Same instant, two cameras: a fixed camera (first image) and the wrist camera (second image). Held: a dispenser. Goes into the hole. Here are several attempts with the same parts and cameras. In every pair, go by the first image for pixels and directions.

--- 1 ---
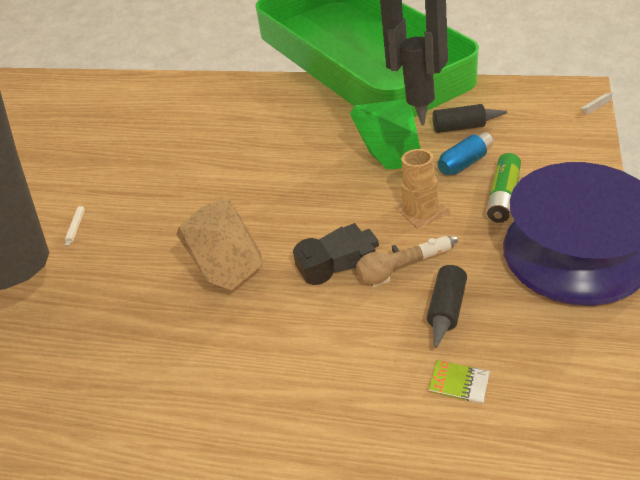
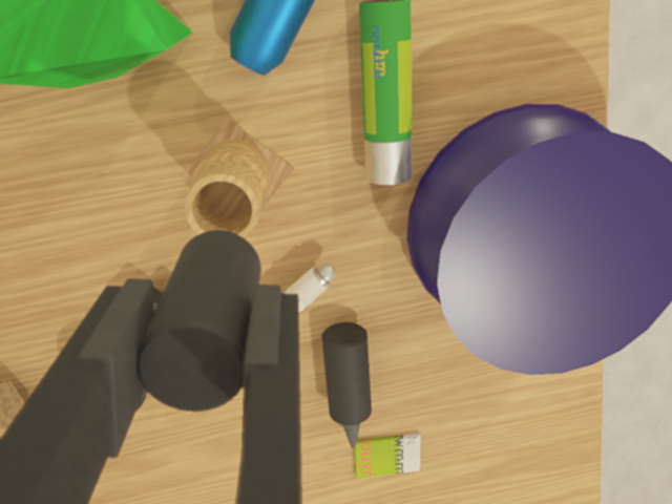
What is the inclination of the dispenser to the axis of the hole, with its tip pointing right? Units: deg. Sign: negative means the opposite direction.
1.4

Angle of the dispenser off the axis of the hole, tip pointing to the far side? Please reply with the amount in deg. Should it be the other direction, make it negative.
2.4

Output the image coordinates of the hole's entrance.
(417, 157)

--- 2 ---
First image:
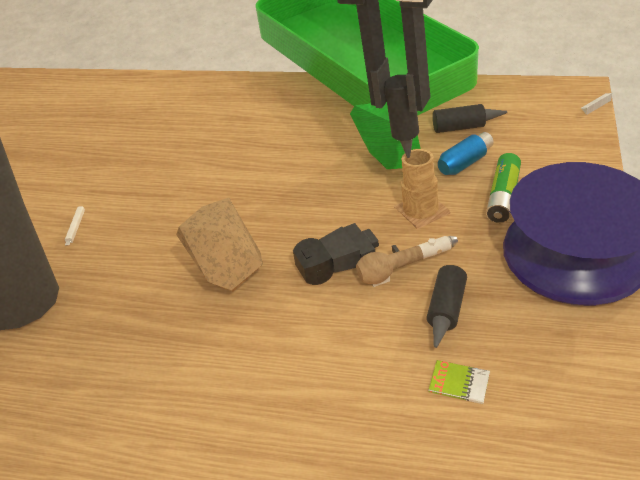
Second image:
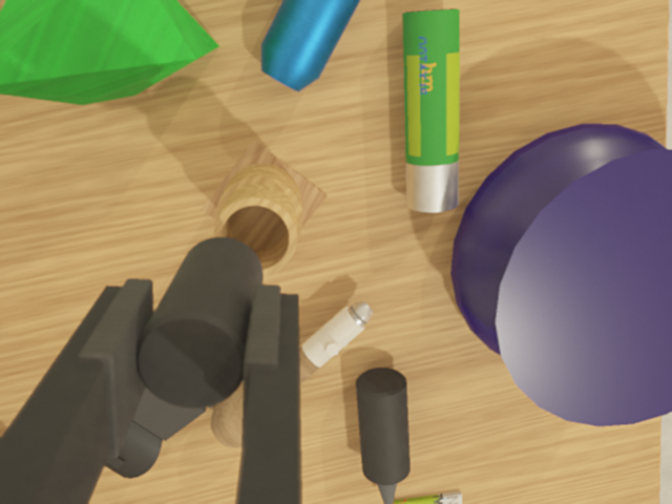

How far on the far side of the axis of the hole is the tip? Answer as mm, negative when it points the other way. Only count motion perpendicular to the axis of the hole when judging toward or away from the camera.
0

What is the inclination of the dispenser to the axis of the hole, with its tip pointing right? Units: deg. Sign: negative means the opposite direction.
2.3

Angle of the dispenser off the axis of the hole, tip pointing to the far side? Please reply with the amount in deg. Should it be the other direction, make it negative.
1.8

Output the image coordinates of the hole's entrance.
(417, 157)

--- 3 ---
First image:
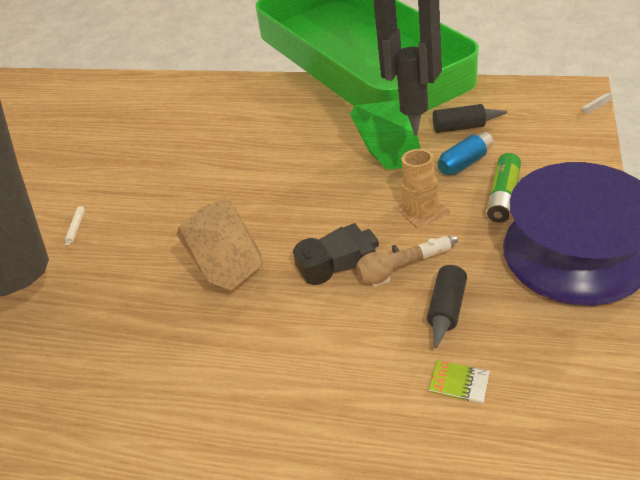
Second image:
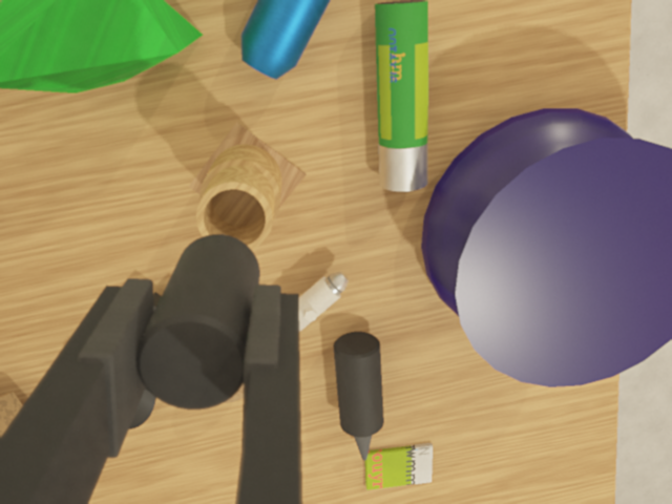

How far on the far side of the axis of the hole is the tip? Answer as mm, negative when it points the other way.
0

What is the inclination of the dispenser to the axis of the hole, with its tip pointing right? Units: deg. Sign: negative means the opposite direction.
0.0

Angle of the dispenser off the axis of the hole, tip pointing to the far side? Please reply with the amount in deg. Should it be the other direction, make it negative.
0.0

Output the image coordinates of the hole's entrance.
(417, 157)
